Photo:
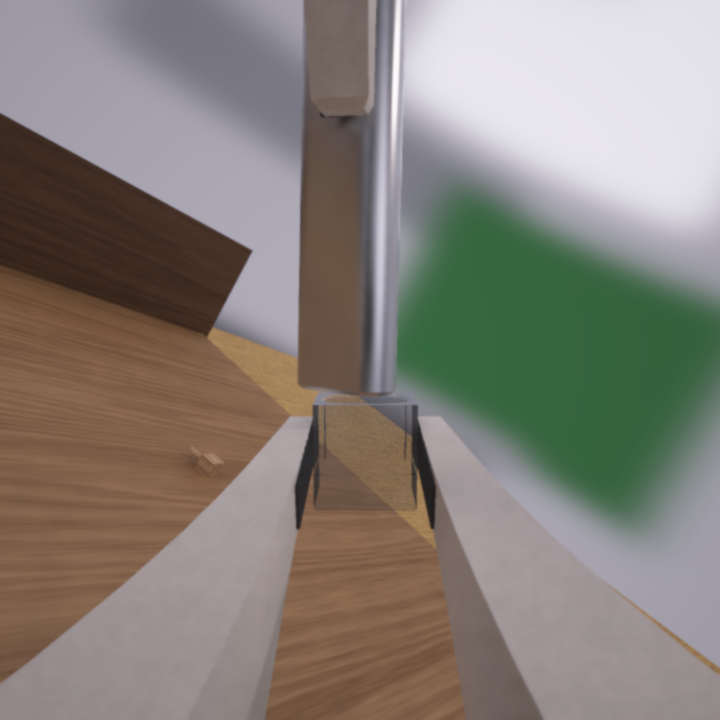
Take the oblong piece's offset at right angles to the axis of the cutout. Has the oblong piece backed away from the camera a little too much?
No
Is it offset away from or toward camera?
Toward
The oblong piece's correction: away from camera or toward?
Away from the camera.
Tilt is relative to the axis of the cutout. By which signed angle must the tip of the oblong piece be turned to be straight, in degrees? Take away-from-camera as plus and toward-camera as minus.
+3°
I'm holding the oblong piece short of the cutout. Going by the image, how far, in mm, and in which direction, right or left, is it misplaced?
4.5 mm, left
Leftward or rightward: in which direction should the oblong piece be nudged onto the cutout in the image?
Rightward
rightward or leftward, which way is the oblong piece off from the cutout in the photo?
leftward
